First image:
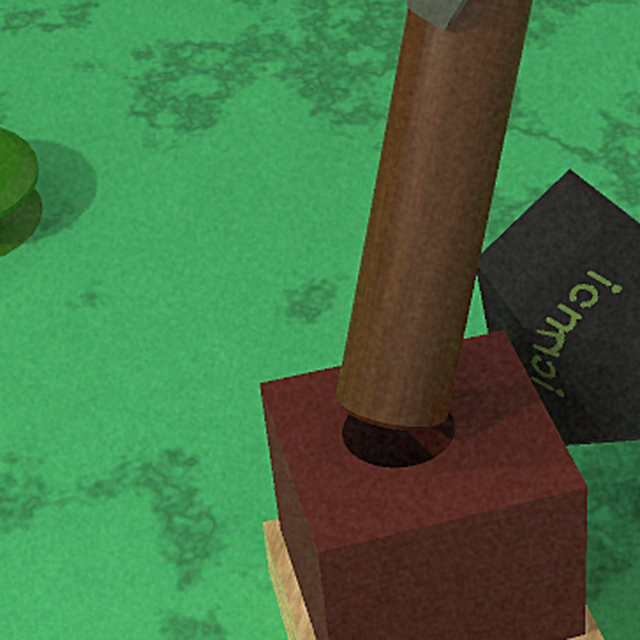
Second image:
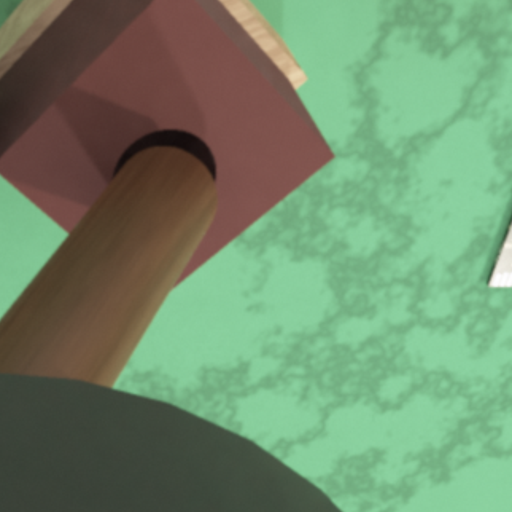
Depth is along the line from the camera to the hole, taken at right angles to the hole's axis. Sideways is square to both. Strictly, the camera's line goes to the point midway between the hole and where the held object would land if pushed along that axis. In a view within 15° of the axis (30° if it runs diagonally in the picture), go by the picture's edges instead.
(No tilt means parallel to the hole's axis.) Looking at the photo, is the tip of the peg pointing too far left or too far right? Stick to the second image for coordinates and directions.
It's pointing too far right.
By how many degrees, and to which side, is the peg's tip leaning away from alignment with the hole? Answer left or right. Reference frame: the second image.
23 degrees, right
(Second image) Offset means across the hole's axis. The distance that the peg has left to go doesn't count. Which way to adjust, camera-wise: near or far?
Near.
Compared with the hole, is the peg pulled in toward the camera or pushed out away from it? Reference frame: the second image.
Pushed out
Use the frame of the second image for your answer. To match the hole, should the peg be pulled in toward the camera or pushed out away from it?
Pulled in
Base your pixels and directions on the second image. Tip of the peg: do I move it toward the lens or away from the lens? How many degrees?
Toward the lens, 10°
